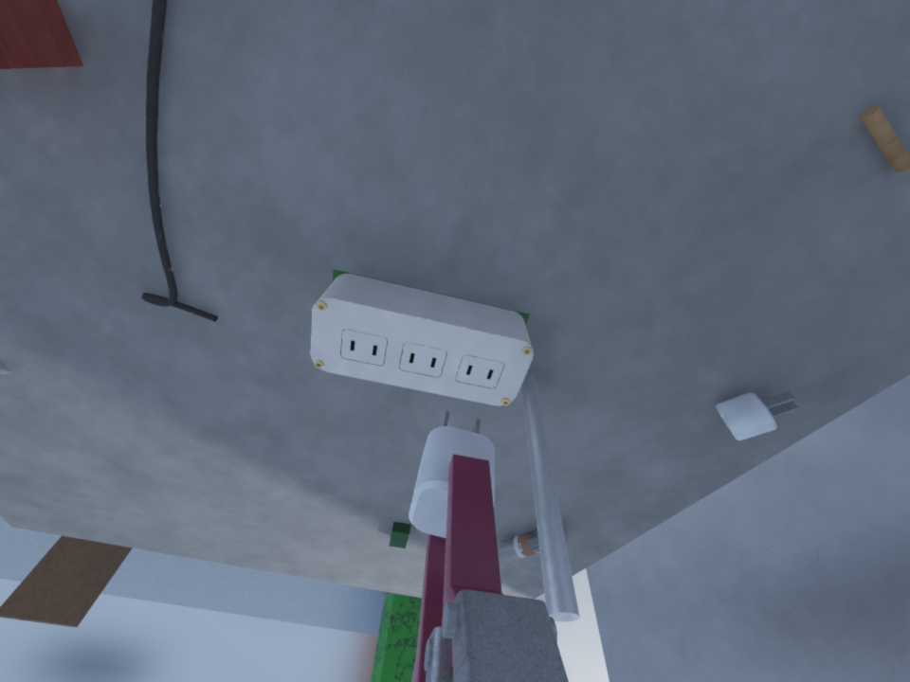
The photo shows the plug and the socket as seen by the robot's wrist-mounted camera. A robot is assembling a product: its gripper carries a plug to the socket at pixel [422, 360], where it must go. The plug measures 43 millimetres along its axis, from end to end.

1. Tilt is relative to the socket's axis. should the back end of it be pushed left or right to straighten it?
right
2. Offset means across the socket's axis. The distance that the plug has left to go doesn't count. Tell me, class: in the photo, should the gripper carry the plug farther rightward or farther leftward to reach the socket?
It should carry it farther leftward.
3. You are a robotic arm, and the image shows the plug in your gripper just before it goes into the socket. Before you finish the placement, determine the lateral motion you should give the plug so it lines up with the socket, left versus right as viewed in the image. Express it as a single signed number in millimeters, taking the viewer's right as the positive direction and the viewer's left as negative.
-21 mm
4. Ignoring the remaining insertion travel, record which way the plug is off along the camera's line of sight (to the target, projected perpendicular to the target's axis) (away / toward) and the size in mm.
Toward, 16 mm
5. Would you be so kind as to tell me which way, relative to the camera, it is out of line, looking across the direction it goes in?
Toward the camera
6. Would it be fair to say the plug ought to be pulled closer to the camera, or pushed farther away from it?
pushed
